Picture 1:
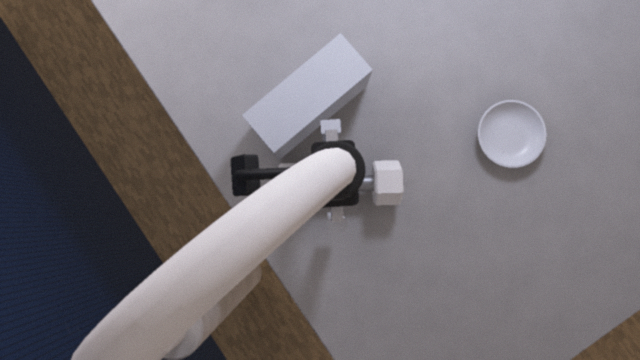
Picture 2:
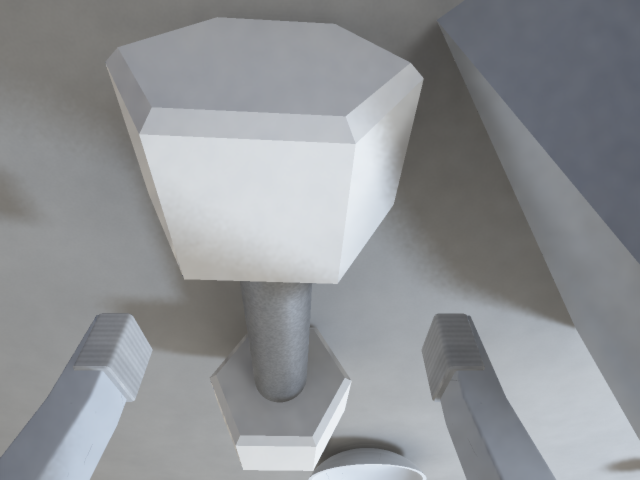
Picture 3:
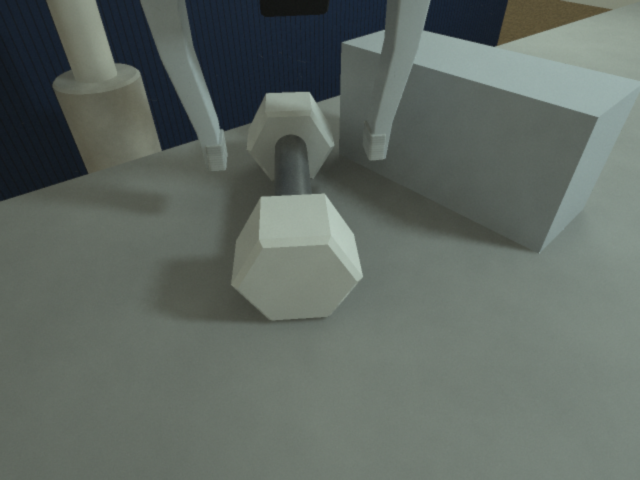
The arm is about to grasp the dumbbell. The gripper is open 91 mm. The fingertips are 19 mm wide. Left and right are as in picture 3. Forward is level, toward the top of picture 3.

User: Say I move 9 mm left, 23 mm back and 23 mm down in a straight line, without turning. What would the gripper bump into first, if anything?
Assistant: Nothing
